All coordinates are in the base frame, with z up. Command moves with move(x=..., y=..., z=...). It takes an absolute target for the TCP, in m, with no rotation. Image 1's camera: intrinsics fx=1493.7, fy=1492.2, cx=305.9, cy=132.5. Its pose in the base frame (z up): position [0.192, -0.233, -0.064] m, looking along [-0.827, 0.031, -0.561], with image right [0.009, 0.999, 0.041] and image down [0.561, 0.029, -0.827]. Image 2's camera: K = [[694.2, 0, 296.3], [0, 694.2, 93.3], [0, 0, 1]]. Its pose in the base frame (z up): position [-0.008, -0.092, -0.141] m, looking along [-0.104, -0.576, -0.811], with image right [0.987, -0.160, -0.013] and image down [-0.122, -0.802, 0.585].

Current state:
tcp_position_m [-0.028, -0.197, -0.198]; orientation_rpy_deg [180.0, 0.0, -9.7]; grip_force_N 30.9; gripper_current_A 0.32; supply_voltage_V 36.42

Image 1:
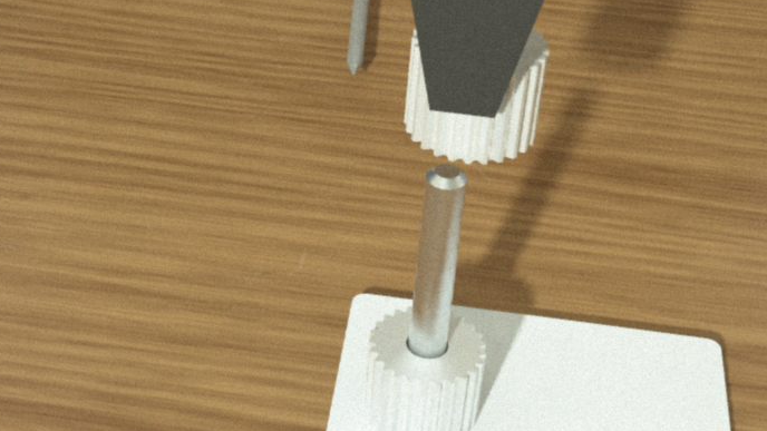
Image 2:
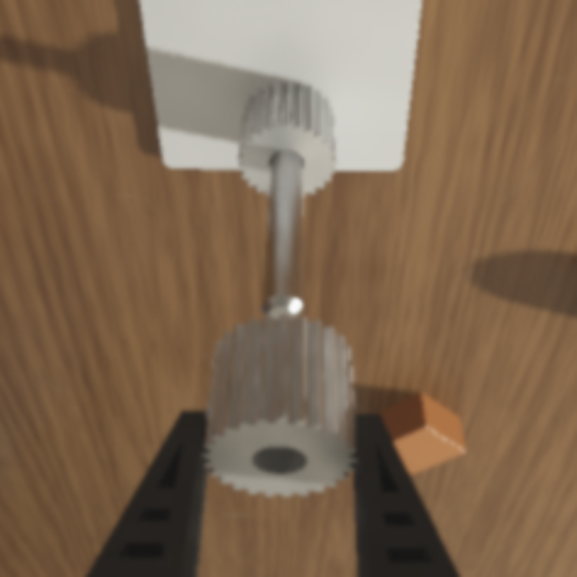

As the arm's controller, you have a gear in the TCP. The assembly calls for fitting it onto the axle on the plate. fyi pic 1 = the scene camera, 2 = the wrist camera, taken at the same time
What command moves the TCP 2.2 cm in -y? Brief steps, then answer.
Now at [-0.028, -0.197, -0.198]
Move by [0.000, -0.022, 0.000]
x: -0.028 + 0.000 = -0.028
y: -0.197 - 0.022 = -0.219
z: -0.198 + 0.000 = -0.198
Final answer: move(x=-0.028, y=-0.219, z=-0.198)
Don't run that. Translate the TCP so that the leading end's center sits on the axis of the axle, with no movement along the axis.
move(x=-0.029, y=-0.200, z=-0.198)
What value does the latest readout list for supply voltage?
36.42 V
